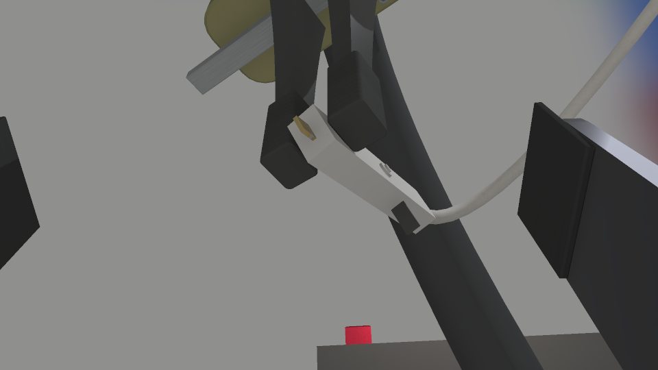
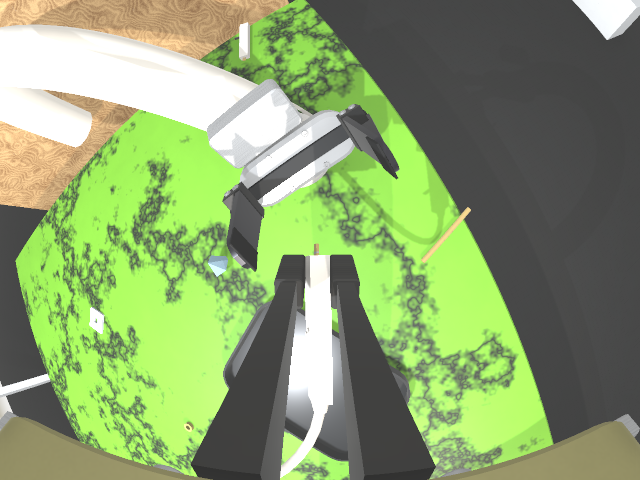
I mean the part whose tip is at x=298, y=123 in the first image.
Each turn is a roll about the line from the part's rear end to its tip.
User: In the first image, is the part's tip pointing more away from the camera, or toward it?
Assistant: Toward
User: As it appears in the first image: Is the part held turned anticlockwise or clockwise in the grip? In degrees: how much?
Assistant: Anticlockwise, 13°
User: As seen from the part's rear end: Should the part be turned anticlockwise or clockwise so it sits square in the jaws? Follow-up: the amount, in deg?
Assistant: Anticlockwise, 13°
